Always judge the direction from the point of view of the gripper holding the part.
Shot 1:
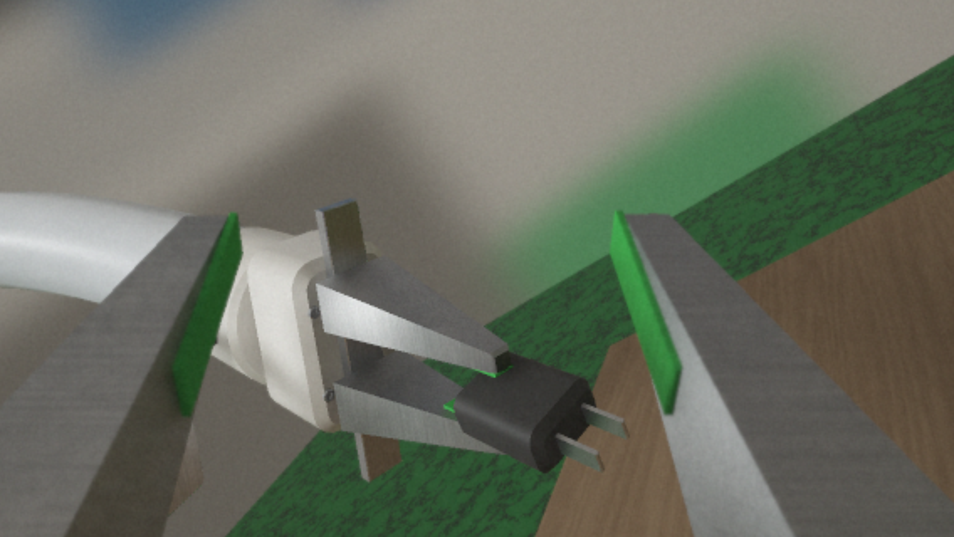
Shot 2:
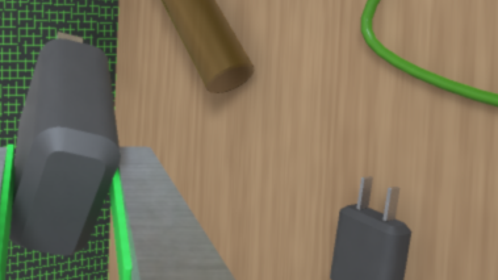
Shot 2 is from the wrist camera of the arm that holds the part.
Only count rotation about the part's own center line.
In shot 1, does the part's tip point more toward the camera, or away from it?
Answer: toward
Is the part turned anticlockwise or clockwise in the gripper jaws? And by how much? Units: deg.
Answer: 16 degrees clockwise
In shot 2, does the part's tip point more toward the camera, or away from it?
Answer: away
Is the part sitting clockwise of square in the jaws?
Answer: yes
